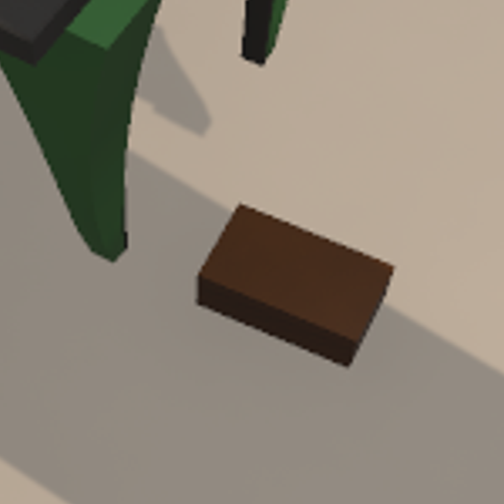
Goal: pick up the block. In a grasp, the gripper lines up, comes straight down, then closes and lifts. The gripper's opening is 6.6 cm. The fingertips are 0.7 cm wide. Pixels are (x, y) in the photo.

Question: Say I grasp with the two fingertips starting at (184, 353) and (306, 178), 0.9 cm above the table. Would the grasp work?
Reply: Yes.
